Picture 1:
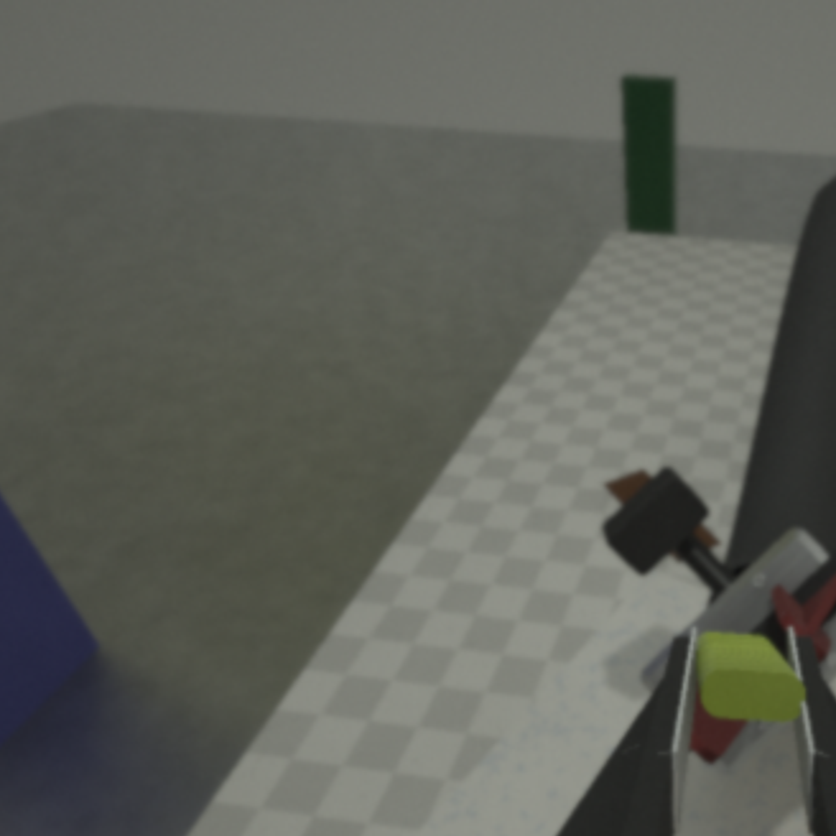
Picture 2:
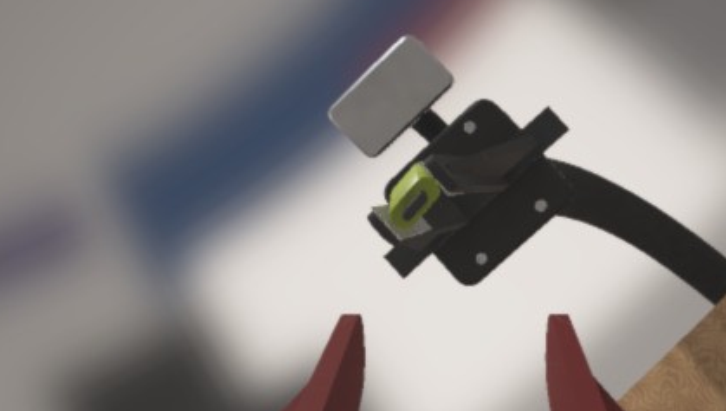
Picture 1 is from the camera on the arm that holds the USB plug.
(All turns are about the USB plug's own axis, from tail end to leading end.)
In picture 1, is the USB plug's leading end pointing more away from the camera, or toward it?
away
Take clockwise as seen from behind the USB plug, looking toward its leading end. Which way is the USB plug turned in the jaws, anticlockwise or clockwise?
clockwise
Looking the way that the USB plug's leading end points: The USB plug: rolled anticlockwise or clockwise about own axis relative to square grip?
clockwise
